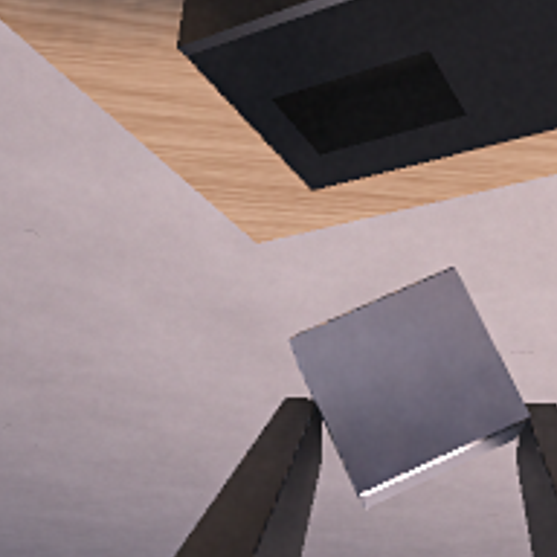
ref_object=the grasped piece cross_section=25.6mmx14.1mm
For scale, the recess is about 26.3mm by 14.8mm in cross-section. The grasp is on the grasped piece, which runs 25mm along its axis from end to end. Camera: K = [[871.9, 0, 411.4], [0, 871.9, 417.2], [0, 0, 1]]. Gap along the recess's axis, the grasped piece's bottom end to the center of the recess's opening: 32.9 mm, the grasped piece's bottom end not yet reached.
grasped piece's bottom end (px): (372, 317)
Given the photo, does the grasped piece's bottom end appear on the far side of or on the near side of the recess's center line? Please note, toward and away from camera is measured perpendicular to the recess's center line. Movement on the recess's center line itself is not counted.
far side
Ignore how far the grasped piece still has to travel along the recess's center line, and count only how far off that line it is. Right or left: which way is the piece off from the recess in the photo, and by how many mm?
Right, 2 mm
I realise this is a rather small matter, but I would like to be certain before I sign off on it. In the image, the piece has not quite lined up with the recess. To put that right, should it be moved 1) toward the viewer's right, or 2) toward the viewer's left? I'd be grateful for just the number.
2
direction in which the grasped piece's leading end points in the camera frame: [-0.43, -0.89, 0.19]
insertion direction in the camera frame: [0.03, -0.94, 0.34]
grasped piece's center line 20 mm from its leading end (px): (430, 437)
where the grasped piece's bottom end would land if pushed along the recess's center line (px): (381, 132)
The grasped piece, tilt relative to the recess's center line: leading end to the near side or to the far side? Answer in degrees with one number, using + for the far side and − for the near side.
-6
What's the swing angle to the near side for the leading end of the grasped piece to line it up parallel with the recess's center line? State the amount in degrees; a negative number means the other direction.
-6
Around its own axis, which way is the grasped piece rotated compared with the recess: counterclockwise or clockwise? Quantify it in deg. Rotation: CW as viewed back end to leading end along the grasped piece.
clockwise, 24°
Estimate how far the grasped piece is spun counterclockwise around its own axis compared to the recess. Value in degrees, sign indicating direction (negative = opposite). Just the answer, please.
-24
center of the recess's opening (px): (369, 107)
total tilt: 28°
